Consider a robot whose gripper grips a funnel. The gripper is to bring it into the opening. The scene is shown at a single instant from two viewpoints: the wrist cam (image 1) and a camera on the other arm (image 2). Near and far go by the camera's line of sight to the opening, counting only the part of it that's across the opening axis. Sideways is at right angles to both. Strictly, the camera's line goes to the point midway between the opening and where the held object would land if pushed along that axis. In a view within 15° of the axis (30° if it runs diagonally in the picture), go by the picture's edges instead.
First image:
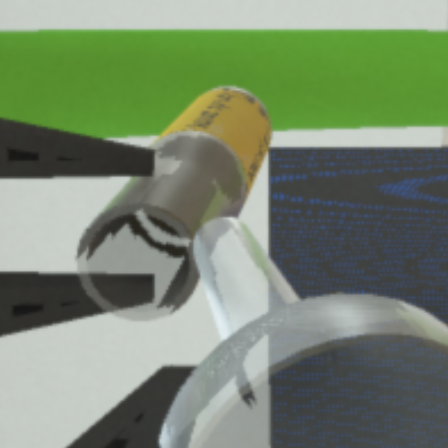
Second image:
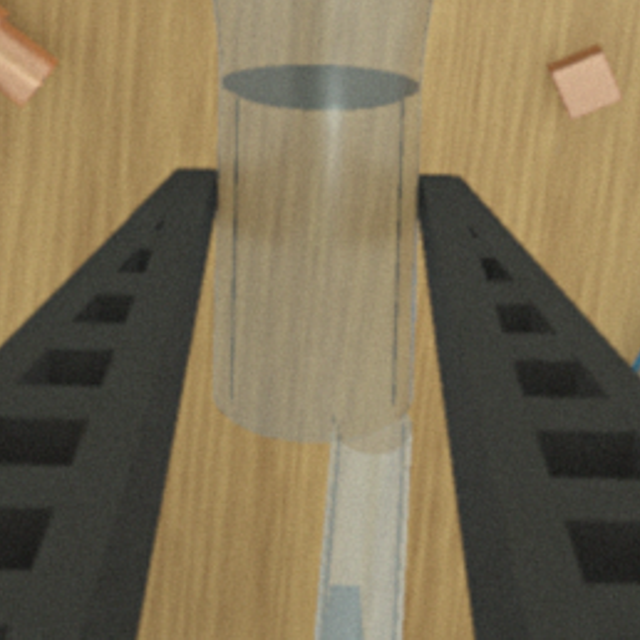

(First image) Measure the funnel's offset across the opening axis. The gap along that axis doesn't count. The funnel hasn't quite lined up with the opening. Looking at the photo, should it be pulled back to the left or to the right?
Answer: It should be pulled back to the left.
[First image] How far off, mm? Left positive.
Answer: -11 mm
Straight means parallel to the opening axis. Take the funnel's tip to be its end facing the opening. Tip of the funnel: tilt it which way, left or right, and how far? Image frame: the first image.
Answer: 15.0° to the right
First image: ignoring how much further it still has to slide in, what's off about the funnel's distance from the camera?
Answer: it's too close
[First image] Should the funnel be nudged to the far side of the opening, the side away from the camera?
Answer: Yes
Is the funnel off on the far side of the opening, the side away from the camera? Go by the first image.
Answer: No
